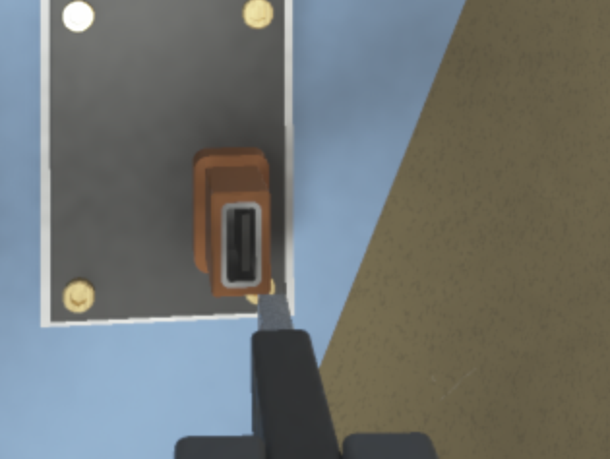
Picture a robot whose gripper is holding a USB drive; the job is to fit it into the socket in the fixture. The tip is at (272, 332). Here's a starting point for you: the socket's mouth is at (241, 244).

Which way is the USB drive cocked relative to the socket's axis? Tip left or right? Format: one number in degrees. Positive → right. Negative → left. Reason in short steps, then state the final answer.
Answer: Tip at (272, 332)
20 mm back along its center line: (287, 418)
If it were straight, that would be at (298, 418)
The difference has a component of 10.7 px left
At about 7.81 px/mm, that's 10.7 / 7.81 = 1.4 mm
Its back end leans asin(1.4 / 20) = 4° that way, so its tip points right
So: 4
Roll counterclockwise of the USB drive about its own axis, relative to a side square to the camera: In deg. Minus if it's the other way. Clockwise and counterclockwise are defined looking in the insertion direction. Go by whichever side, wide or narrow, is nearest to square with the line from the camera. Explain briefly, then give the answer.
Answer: Across its tip, its midline runs from (257, 332) to (286, 332)
Square to the camera, that would run from (257, 335) to (286, 329)
So it's rolled about 9° clockwise
So: -9
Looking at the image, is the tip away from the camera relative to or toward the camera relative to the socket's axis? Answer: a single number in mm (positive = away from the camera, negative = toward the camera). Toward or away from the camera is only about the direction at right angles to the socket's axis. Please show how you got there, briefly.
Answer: Tip at (272, 332), socket at (241, 244)
Gap along the axis ≈ 13.5 mm
Pushed straight in, it lands at (258, 288)
Its miss has a component of 47.2 px away from the camera
Scale that way ≈ 5.84 px/mm
Offset = 47.2 / 5.84 = 8.1 mm
So: 8.1
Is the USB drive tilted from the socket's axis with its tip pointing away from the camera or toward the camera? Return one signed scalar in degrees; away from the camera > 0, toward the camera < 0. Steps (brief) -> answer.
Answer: If it were straight, the USB drive would be seen about 30° from end-on
It's seen about 29° from end-on
Its back end leans 30 - 29 = 1° toward the camera, so its tip points away from the camera
So: 1
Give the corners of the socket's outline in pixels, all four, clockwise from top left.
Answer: (226, 208), (255, 207), (256, 281), (226, 282)
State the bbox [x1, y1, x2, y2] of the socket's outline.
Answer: [226, 207, 256, 282]
